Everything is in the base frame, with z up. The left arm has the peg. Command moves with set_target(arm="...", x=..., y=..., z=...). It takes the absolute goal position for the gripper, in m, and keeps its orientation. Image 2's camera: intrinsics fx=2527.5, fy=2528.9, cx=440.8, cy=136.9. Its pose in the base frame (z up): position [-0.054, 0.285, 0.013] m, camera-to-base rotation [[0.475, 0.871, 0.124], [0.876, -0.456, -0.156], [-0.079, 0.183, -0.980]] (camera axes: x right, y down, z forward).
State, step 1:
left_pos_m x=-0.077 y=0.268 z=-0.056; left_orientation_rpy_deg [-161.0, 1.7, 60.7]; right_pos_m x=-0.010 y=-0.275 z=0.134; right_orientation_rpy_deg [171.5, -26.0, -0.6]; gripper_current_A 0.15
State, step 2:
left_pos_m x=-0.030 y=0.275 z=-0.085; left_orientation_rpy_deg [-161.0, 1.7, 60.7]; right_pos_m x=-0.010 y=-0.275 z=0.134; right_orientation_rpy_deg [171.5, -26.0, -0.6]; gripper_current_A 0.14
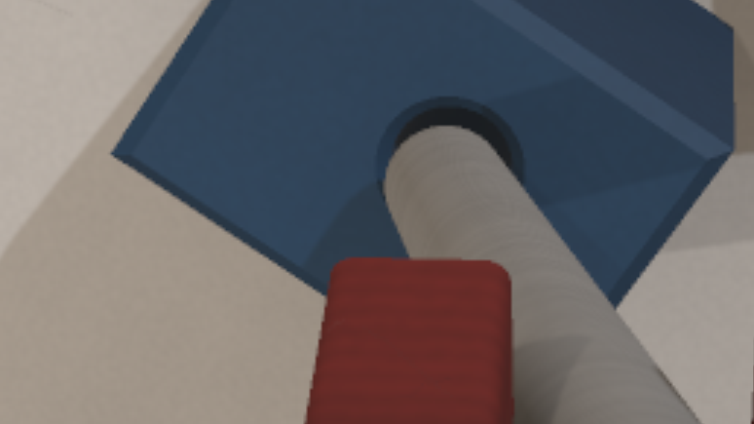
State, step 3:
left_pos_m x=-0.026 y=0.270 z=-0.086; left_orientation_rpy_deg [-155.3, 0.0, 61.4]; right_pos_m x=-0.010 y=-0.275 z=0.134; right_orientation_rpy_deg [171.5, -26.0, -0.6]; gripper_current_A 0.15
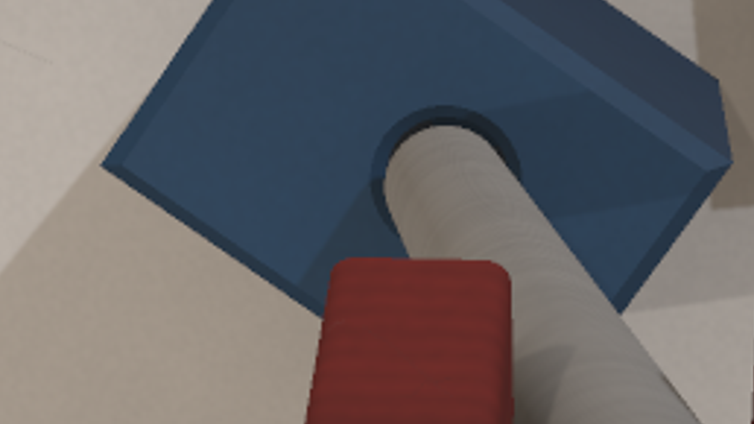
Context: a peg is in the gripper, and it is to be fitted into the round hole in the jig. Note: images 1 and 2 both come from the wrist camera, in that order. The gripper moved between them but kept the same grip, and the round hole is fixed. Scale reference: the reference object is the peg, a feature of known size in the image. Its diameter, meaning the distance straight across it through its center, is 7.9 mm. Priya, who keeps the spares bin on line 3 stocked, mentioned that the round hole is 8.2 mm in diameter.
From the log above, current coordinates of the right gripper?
x=-0.010 y=-0.275 z=0.134
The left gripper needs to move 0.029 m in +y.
set_target(arm="left", x=-0.026, y=0.299, z=-0.086)
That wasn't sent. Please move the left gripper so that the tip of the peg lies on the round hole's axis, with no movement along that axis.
set_target(arm="left", x=-0.026, y=0.270, z=-0.086)
